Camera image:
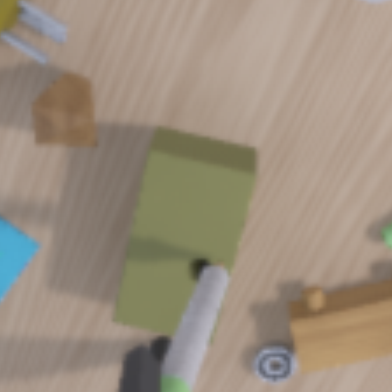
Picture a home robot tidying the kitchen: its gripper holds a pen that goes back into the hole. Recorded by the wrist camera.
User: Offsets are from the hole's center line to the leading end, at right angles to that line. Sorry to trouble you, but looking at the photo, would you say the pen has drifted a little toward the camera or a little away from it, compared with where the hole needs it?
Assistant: toward
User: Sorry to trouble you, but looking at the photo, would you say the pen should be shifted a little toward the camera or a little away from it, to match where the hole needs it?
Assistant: away
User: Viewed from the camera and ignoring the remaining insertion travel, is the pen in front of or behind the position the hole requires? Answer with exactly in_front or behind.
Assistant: in_front
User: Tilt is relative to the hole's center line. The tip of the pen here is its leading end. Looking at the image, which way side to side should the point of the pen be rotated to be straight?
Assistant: Left
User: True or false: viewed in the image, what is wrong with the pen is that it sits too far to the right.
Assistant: True
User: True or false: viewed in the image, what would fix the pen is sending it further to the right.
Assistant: False
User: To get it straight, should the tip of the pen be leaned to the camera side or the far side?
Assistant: Lean it 7° to the camera side.
